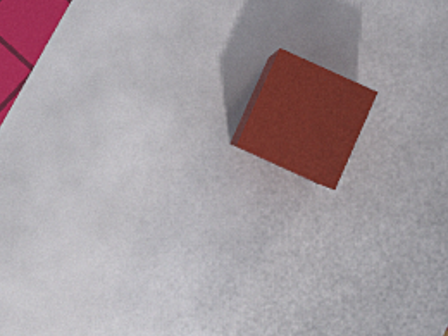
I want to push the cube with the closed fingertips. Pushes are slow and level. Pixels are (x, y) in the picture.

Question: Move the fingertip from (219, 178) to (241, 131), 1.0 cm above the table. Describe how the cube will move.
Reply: It slides, and turns clockwise by about 15° (seen from above).
